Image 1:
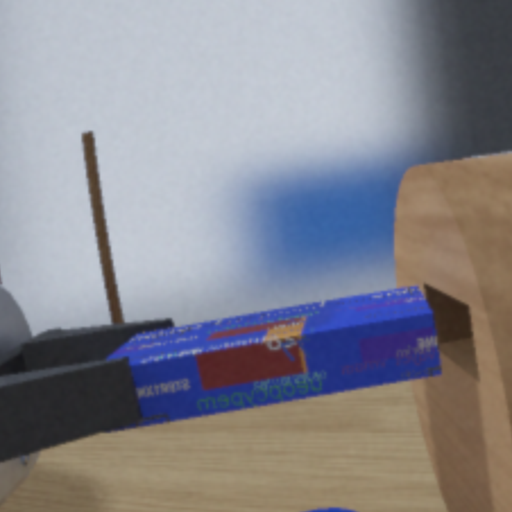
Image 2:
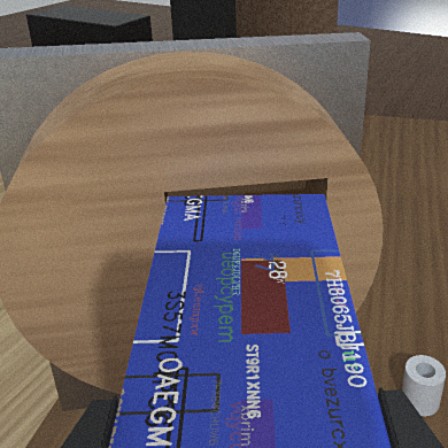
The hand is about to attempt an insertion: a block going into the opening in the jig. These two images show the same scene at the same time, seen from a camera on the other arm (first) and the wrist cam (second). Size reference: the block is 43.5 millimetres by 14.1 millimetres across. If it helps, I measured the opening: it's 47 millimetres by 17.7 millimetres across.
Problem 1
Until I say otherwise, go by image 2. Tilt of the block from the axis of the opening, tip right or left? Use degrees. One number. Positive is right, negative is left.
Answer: 7

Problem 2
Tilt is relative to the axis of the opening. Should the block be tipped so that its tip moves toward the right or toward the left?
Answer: Its tip should move toward the left.

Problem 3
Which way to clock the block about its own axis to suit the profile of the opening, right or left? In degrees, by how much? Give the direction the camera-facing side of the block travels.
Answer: 0°

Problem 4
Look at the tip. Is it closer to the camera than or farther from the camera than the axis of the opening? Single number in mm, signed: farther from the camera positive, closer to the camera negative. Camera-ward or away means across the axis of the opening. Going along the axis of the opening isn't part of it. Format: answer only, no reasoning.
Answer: -1.5

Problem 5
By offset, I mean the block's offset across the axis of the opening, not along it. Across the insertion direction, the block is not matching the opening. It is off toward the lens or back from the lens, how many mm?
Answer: Toward the lens, 1.5 mm.
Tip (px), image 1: (428, 325)
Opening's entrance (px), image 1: (448, 327)
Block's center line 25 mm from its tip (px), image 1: (328, 342)
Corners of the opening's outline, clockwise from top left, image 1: (423, 282), (469, 305), (480, 383), (432, 345)
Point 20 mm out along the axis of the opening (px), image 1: (368, 343)
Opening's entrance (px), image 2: (248, 211)
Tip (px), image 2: (246, 216)
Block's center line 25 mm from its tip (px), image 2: (247, 271)
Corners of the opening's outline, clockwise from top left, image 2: (164, 192), (327, 177), (324, 228), (169, 244)
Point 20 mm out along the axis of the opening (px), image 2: (259, 251)
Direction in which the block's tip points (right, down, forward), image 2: [-0.04, -0.47, 0.88]
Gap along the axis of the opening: 4.6 mm
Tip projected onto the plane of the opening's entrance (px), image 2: (244, 208)
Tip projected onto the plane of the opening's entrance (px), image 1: (446, 322)
